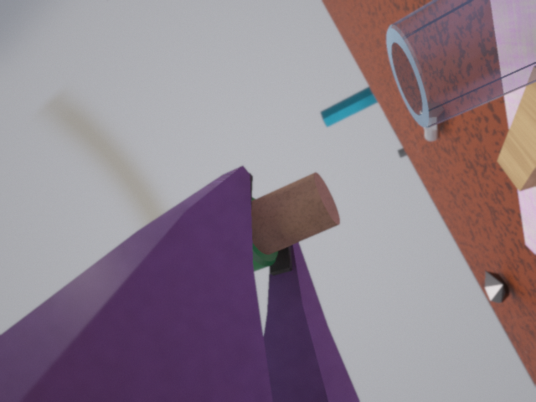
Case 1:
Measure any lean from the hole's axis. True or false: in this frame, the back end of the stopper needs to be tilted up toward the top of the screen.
True

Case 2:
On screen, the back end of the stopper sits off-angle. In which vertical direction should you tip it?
Up

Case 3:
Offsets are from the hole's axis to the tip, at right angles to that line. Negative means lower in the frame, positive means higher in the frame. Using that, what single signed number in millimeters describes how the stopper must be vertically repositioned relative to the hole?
+16.8 mm

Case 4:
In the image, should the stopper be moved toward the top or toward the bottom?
Top

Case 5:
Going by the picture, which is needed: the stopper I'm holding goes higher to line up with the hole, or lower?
higher
